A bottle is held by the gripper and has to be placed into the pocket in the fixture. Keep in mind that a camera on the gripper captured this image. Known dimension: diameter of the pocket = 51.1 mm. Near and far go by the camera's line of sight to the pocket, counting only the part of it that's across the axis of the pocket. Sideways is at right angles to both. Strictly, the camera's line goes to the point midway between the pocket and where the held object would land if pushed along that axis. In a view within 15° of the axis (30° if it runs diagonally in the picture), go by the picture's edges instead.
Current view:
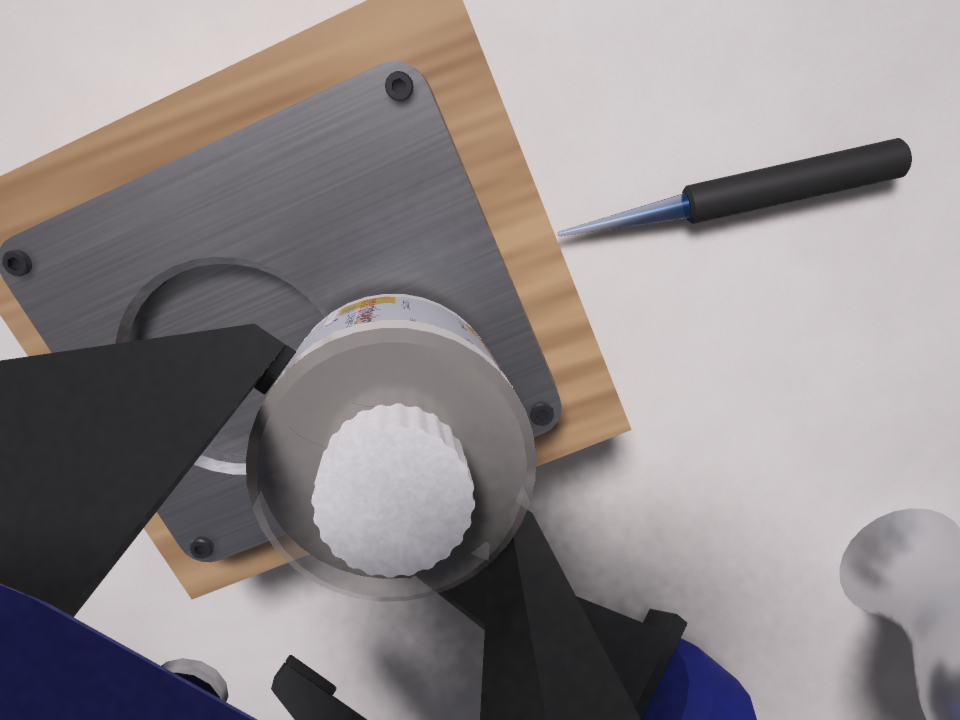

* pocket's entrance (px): (232,371)
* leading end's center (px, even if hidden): (394,396)
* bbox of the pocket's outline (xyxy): [124, 265, 340, 467]
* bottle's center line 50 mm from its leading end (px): (394,472)
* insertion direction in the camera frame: [-0.02, -0.33, 0.94]
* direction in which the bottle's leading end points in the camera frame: [-0.11, -0.20, 0.97]
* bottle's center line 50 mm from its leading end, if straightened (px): (366,508)
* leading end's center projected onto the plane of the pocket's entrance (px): (396,387)

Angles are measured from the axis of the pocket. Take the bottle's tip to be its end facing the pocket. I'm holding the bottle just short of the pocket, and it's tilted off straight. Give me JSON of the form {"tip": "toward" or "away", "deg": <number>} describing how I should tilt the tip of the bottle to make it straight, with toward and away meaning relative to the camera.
{"tip": "toward", "deg": 9}

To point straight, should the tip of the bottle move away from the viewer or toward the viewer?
toward

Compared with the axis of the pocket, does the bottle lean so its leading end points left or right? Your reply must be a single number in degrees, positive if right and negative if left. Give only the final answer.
-1
